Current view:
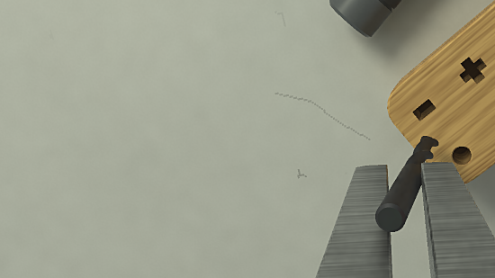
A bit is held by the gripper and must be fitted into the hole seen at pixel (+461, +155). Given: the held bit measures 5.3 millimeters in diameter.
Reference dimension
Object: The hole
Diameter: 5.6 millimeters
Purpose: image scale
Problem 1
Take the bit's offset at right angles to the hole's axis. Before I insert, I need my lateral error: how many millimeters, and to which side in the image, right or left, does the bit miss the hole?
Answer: 9.5 mm, left
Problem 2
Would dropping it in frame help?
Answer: Yes
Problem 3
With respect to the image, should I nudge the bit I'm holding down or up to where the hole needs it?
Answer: down
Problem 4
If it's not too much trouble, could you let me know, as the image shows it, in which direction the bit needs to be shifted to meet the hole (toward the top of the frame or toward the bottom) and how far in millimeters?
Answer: Toward the bottom of the frame, 6.0 mm
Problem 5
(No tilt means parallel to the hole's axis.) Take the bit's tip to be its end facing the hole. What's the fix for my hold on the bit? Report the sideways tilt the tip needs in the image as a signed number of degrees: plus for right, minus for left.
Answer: -6°
